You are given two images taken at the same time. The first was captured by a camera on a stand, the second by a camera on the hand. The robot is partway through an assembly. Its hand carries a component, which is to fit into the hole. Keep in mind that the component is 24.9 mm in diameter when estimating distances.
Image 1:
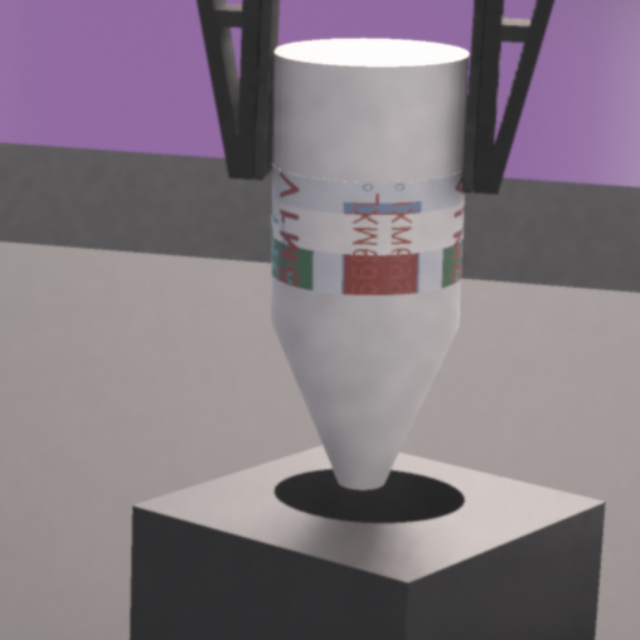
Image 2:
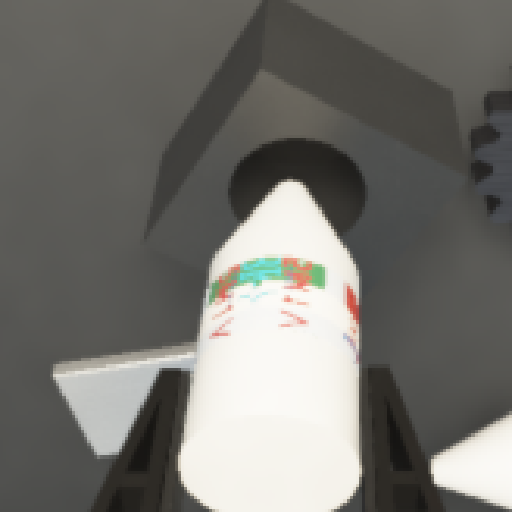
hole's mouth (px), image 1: [369, 494]
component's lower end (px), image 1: [361, 482]
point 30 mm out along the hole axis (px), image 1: [379, 276]
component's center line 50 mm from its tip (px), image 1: [369, 114]
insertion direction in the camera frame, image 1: [-0.03, 0.97, 0.26]
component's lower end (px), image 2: [290, 194]
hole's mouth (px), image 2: [297, 195]
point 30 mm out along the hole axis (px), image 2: [293, 311]
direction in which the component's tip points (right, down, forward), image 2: [0.01, -0.59, 0.81]
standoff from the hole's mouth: 1.3 mm
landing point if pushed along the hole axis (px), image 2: [290, 190]
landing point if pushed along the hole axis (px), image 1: [360, 491]

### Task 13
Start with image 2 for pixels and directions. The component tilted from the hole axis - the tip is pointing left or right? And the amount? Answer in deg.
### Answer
right, 1°

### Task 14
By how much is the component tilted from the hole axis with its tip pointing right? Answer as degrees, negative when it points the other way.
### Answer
1

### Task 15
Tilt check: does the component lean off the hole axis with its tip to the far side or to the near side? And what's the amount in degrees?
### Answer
near side, 2°

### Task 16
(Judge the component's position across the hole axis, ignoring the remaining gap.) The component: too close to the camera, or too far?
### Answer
Too close

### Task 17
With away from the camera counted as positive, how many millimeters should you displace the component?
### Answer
1.1 mm

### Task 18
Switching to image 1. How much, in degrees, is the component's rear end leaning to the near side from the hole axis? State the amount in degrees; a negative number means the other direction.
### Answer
2

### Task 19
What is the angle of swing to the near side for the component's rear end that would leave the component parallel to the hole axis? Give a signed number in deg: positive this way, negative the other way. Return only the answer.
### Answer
-2
